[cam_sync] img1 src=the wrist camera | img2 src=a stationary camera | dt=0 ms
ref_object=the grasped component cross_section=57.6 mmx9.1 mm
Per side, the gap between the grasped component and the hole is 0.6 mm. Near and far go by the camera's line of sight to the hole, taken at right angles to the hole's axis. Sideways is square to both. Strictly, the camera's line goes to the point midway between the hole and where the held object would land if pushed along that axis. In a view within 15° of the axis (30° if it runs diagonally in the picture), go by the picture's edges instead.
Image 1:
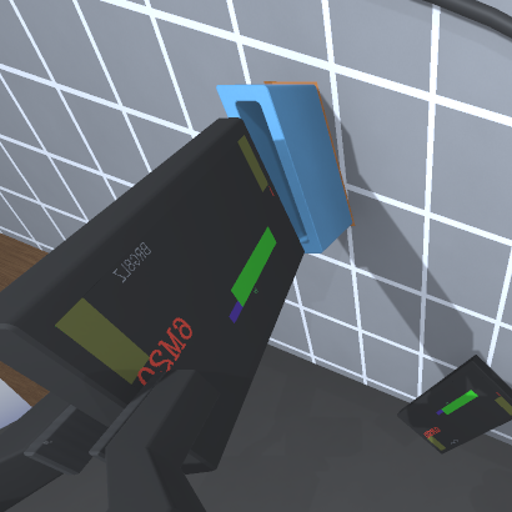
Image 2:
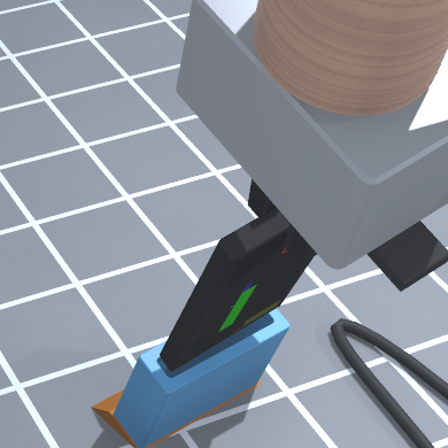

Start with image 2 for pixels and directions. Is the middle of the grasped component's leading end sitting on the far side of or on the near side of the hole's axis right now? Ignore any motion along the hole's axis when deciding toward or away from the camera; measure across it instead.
Near side

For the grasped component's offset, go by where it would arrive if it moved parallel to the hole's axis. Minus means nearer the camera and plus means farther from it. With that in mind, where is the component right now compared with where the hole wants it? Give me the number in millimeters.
-3.3 mm

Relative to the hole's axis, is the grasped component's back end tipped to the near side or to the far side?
Near side

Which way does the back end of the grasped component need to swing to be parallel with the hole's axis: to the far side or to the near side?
Far side

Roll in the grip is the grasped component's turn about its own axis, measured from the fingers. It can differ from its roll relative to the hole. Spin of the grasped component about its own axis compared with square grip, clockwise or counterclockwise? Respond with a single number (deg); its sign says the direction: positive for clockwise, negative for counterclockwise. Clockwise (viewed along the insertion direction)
+1

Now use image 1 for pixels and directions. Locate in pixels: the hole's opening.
(276, 180)

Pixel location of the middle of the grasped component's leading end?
(267, 194)

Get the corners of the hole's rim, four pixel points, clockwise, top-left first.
(233, 101), (258, 101), (309, 243), (289, 243)

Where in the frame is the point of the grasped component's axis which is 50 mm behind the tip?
(226, 257)

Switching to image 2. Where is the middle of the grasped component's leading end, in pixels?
(220, 329)

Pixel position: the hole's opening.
(216, 340)

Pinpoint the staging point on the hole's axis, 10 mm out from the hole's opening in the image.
(223, 327)

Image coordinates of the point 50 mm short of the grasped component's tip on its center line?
(248, 284)

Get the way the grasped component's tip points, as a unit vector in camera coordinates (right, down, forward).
[-0.12, 0.47, 0.88]

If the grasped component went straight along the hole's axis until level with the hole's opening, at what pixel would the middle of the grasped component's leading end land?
(212, 345)

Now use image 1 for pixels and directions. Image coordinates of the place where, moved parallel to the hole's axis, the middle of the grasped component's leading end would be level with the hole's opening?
(281, 188)
